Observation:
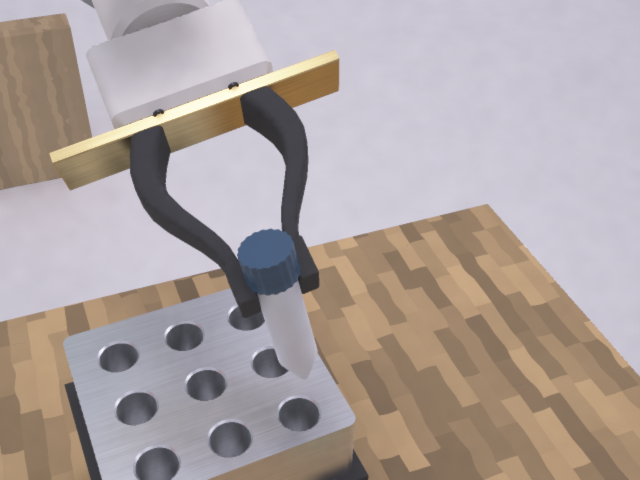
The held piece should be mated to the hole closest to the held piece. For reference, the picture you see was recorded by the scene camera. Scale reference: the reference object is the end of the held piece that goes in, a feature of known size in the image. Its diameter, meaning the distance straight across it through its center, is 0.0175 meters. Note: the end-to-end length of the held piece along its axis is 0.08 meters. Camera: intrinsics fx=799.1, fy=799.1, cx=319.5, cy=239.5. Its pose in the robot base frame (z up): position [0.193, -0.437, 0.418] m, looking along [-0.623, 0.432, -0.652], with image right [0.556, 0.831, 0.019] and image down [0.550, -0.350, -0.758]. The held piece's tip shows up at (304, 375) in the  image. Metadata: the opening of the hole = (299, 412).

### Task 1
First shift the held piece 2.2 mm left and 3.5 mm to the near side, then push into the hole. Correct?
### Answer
No. Tilt the held piece's top 11° right and 2° to the far side, pivoting on its lower end. Then make that move, and push it straight in.
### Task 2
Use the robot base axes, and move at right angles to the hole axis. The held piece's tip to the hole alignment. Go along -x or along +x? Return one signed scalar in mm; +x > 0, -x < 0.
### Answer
1.7
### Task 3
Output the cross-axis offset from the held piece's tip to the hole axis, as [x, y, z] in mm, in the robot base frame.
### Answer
[1.7, -3.7, 0.0]
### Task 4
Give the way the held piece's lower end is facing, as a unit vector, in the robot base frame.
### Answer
[0.07, 0.18, -0.98]
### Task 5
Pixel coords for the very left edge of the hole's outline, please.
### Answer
(278, 412)
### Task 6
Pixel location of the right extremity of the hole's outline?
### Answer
(319, 412)
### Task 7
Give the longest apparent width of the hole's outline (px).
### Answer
40
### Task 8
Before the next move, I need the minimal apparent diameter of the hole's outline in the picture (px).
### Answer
33
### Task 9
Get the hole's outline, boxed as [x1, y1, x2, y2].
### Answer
[278, 396, 319, 429]
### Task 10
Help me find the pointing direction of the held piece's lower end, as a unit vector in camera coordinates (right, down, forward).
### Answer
[0.17, 0.72, 0.68]
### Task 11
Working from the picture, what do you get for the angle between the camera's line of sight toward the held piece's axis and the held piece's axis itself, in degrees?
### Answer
39
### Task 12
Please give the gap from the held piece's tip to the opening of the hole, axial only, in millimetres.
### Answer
22.4
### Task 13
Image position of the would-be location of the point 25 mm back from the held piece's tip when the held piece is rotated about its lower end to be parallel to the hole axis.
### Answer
(304, 337)
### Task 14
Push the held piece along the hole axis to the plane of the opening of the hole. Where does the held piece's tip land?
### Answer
(303, 406)
